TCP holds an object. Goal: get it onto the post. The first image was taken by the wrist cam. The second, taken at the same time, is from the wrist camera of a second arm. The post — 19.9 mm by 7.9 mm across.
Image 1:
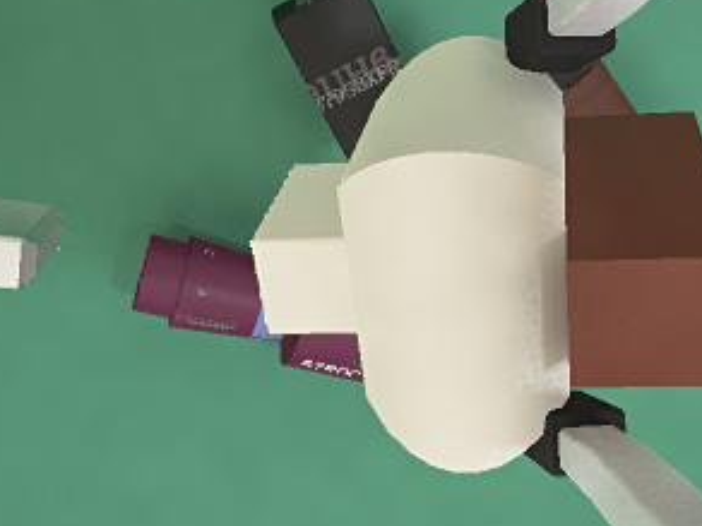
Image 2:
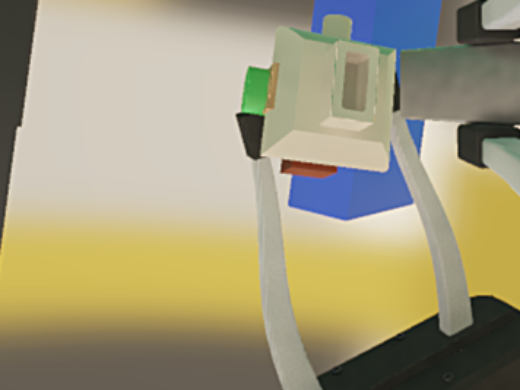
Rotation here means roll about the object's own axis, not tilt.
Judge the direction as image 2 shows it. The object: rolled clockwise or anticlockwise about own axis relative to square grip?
Clockwise
